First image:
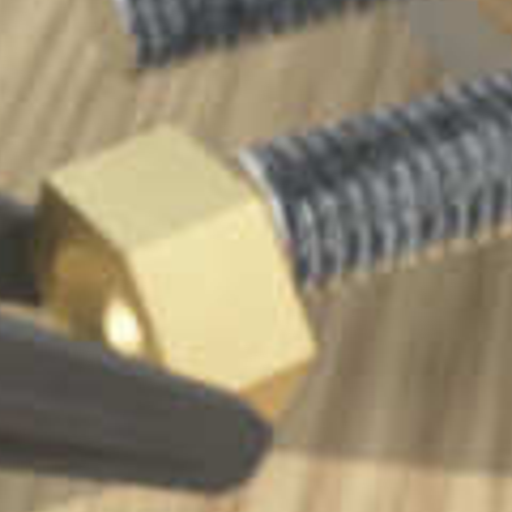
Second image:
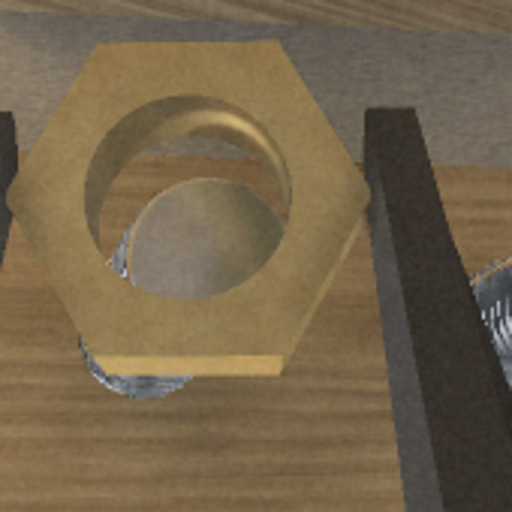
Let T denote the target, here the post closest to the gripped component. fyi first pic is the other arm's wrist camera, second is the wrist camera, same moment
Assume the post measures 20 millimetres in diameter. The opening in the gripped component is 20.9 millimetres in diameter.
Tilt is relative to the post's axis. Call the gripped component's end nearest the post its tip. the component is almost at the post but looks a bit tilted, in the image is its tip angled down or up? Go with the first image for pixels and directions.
its tip is angled up.
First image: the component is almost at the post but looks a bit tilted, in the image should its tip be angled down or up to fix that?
its tip should be angled down.
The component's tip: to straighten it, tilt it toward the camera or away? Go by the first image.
Toward, by 8.0°.
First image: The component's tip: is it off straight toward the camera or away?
Away, by 8.0°.
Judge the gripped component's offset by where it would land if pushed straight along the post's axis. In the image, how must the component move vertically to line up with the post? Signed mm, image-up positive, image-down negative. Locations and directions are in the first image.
+3.9 mm
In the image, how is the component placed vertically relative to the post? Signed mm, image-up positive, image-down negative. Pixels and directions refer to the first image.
-3.9 mm
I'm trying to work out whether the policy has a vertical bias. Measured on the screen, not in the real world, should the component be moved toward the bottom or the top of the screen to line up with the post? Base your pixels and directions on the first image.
Top
